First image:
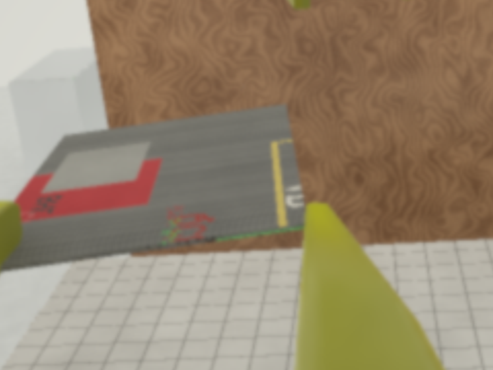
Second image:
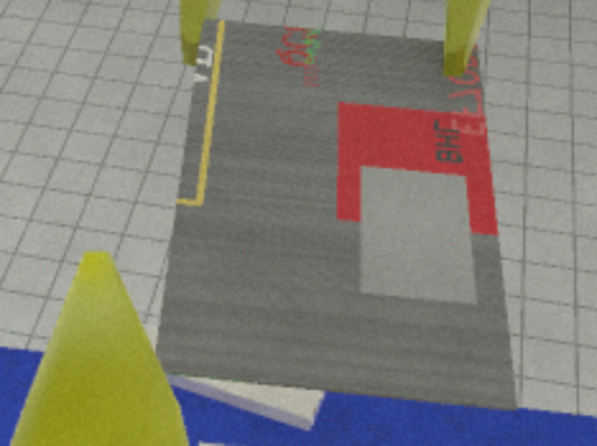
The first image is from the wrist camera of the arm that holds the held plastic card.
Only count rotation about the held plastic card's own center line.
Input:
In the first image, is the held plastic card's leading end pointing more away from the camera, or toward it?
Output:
away

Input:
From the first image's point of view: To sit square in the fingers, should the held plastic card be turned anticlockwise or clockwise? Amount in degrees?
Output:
clockwise, 8°
